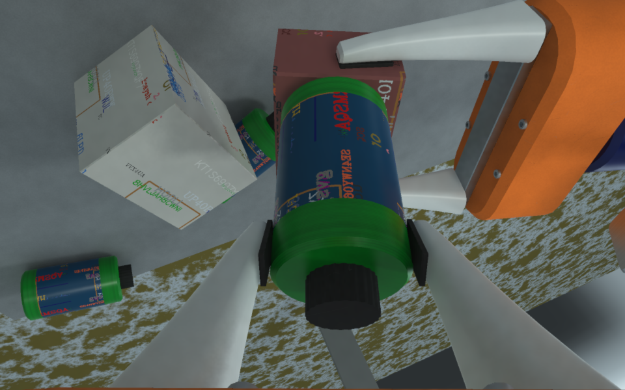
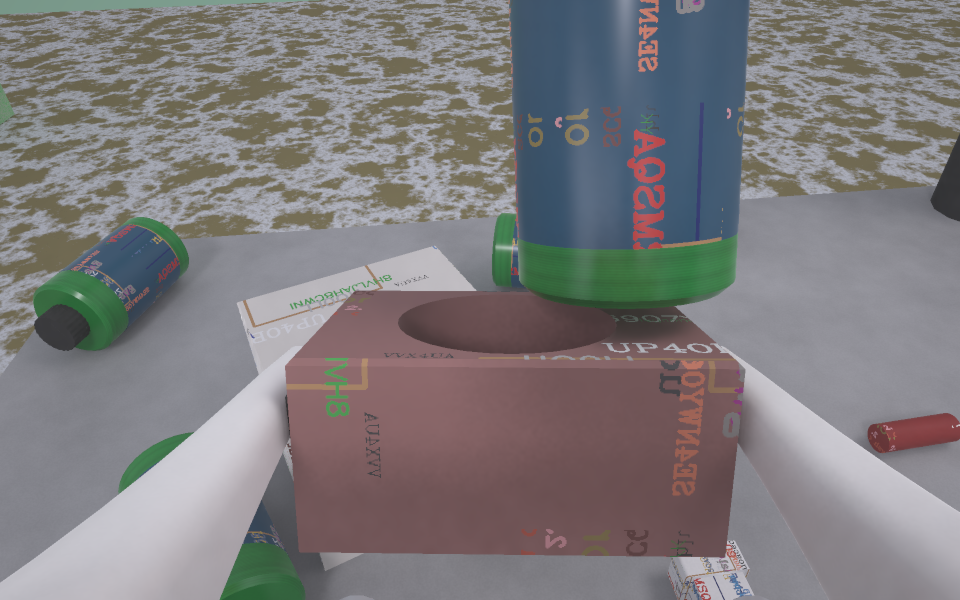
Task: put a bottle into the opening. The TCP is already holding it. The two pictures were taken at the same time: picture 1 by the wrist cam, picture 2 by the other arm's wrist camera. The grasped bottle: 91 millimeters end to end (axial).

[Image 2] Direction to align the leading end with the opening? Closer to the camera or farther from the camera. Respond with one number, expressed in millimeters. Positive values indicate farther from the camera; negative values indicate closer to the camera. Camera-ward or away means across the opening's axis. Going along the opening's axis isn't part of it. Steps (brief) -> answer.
Image 2: leading end at (623, 283), opening at (506, 319)
Image 1: leading end at (333, 118), opening at (332, 149)
Let g be the gap along the axis, d the offset away from image 2's camera, and s the offset to the right in image 2
s ≈ 25.6 mm
In image 2 it looks 8.3 mm out along the axis: 0.96 g + 0.27 d - 0.03 s = 8.3
In image 1 it looks 0.9 mm across the axis (right is positive): -0.97 d + 0.23 s = 0.9
Solving: g = 8.0 mm, d = 5.1 mm
Answer: -5.1

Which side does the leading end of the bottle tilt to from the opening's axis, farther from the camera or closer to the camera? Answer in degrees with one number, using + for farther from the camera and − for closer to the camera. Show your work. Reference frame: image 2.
Leading end at (623, 283)
50 mm back along its center line: (624, 45)
If it were straight, that would be at (636, 45)
The difference has a component of 0.7 px closer to the camera
At about 0.87 px/mm, that's 0.7 / 0.87 = 0.8 mm
Its tail end leans asin(0.8 / 50) = 1° that way, so its leading end points farther from the camera
Answer: 1

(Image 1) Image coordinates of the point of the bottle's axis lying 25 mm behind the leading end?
(335, 158)

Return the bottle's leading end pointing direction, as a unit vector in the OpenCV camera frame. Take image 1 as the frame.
[0.00, -0.78, 0.62]

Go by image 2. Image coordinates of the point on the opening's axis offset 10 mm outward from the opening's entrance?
(507, 275)

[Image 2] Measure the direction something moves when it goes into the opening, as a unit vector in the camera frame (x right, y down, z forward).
[0.00, 0.97, 0.24]

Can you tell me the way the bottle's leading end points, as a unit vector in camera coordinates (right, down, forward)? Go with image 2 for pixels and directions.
[0.05, 0.97, 0.25]

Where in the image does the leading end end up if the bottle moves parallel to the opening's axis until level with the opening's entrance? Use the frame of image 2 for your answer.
(621, 317)

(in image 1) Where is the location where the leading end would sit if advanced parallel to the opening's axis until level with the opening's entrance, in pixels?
(333, 107)

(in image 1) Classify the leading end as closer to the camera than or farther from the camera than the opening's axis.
Closer

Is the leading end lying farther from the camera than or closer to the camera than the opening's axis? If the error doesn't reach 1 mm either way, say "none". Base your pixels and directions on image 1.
Closer
